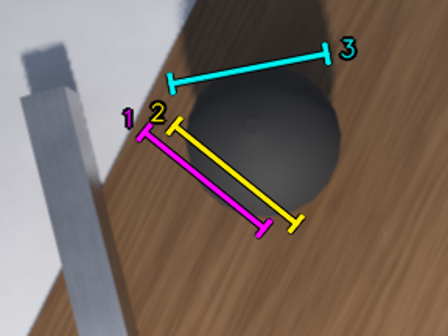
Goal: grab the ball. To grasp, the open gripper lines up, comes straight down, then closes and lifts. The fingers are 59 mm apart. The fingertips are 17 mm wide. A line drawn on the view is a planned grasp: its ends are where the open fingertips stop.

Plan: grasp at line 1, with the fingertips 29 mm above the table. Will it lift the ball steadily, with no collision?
No.
